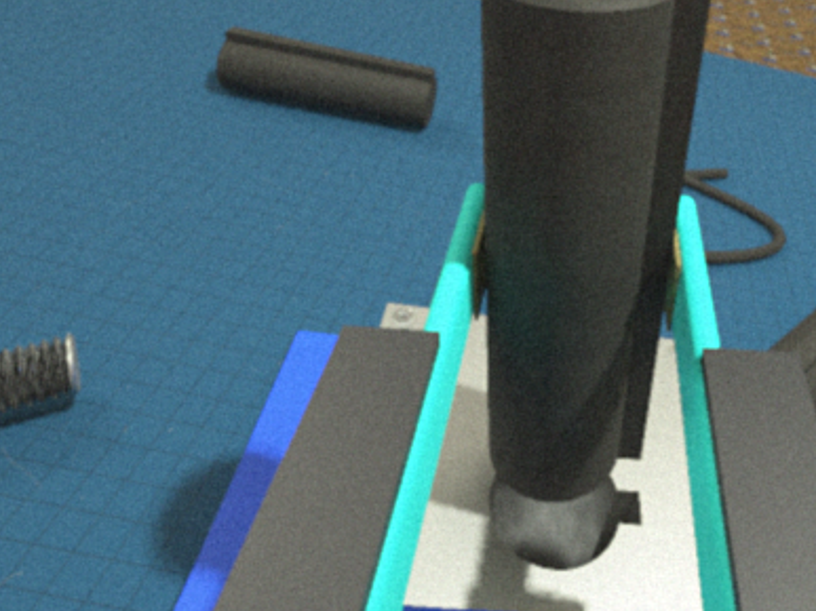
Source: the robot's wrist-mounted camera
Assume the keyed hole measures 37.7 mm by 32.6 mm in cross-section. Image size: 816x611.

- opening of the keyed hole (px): (555, 500)
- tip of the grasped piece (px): (554, 442)
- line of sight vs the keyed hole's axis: 33°
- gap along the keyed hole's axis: 10 mm
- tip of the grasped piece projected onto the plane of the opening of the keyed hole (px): (547, 467)

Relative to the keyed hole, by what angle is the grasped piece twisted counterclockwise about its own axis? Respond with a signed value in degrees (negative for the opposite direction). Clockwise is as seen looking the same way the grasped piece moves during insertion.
-3

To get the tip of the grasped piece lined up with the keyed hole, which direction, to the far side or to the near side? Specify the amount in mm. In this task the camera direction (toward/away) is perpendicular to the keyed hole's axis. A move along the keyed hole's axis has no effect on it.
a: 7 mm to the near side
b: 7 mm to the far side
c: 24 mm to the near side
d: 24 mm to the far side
a

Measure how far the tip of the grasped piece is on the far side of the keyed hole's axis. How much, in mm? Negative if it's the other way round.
7

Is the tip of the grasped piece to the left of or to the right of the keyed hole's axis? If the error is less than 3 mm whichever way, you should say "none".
left

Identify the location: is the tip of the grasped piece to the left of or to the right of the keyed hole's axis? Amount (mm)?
4 mm left

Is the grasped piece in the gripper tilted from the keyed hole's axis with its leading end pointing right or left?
right

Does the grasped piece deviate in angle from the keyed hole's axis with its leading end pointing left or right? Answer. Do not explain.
right
